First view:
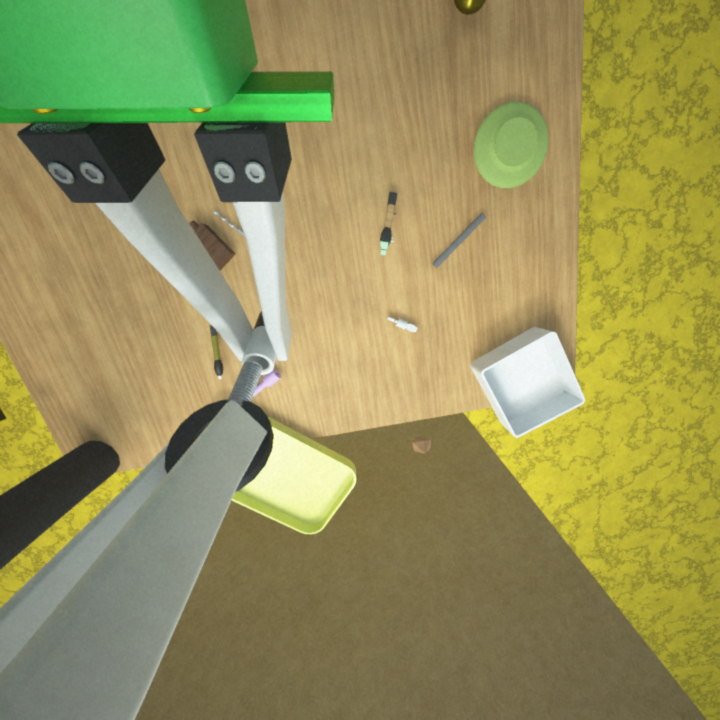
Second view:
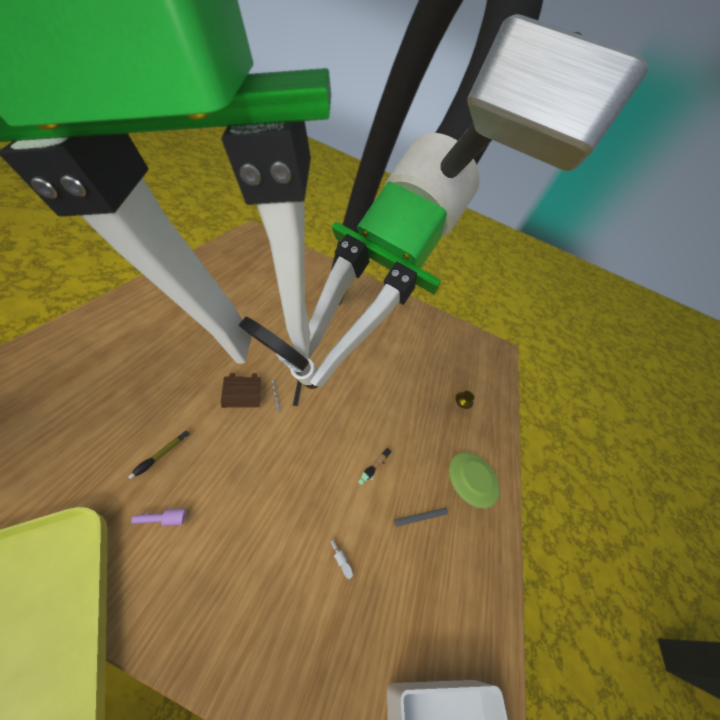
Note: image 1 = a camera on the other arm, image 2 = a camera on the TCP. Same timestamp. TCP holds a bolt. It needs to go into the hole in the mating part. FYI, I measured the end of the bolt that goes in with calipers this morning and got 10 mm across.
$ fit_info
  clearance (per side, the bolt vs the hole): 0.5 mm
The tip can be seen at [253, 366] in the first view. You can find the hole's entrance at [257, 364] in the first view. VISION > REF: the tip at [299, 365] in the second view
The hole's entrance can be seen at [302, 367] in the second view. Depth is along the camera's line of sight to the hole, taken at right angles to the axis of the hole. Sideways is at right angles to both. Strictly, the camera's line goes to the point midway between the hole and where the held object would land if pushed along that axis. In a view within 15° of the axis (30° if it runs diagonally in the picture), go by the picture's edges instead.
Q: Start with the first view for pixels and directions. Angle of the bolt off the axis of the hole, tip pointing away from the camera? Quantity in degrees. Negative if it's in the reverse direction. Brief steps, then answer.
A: If it were straight, the bolt would be seen about 51° from end-on
It's seen about 54° from end-on
Its tail end leans 54 - 51 = 3° away from the camera, so its tip points towards the camera
Answer: -3
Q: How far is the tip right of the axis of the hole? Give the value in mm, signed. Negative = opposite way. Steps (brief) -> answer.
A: Tip at [253, 366], hole at [257, 364]
Gap along the axis ≈ 1.7 mm
Pushed straight in, it lands at [253, 364]
Its miss has a component of 3.7 px left
Scale that way ≈ 2.07 px/mm
Offset = 3.7 / 2.07 = 1.8 mm
Answer: -1.8
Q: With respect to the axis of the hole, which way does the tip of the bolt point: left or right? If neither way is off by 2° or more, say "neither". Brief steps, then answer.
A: Tip at [253, 366]
20 mm back along its center line: [239, 399]
If it were straight, that would be at [242, 398]
The difference has a component of 2.0 px left
At about 2.31 px/mm, that's 2.0 / 2.31 = 0.9 mm
Its tail end leans asin(0.9 / 20) = 3° that way, so its tip points right
Answer: Right
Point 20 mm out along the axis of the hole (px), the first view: [247, 396]
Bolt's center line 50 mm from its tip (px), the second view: [268, 339]
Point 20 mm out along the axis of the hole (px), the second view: [294, 359]
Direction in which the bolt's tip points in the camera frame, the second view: [0.12, 0.28, 0.95]
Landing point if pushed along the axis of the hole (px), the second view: [300, 366]
